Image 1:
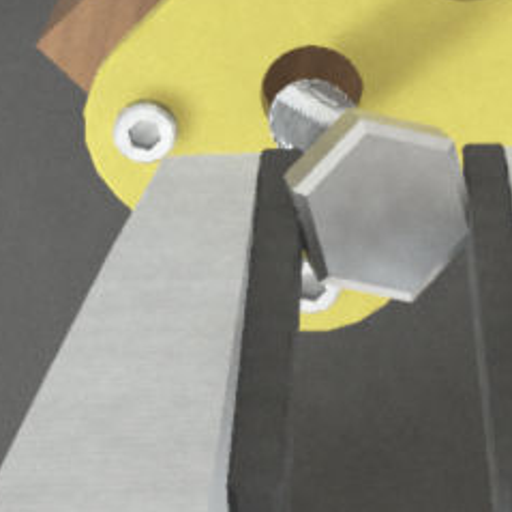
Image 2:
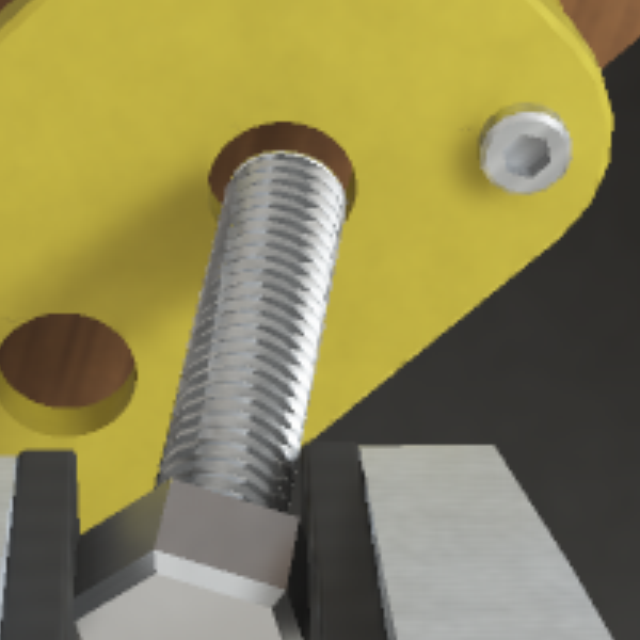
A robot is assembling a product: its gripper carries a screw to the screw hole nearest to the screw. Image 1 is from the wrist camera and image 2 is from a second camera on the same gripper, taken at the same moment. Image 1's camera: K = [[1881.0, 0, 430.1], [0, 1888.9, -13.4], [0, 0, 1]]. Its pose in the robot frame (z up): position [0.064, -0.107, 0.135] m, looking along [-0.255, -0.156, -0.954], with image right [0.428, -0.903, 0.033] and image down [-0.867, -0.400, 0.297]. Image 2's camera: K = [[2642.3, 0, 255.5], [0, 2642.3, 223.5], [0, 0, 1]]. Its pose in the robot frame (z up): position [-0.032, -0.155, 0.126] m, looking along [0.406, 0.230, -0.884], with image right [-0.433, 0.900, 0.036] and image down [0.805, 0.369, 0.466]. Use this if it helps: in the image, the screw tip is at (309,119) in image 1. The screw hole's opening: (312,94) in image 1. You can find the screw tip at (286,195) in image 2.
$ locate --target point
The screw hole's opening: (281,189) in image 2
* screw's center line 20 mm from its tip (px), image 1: (357,176)
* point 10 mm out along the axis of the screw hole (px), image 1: (308,147)
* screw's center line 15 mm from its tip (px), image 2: (242,402)
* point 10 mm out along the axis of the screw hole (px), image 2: (291,287)
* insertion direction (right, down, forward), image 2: [-0.04, -0.47, 0.88]
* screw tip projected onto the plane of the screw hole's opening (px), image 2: (284,173)
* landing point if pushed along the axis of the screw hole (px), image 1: (310,106)
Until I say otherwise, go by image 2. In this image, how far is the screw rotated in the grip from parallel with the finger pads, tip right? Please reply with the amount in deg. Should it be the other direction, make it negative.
10
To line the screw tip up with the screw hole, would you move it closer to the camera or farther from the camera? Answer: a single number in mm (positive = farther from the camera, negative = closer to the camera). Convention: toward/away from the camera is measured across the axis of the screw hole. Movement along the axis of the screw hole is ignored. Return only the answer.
1
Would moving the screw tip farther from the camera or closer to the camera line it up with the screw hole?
farther
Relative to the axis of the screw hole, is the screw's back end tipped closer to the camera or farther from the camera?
farther
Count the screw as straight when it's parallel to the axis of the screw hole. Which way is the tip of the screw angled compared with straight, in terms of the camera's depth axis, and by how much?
Toward the camera, 10°
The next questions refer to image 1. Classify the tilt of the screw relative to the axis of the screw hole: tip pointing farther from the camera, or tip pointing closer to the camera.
farther
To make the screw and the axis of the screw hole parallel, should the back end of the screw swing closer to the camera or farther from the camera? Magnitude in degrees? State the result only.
12° farther
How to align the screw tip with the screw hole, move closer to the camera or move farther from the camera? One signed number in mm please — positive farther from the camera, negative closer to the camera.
-1
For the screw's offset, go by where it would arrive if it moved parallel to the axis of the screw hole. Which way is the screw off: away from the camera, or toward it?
away
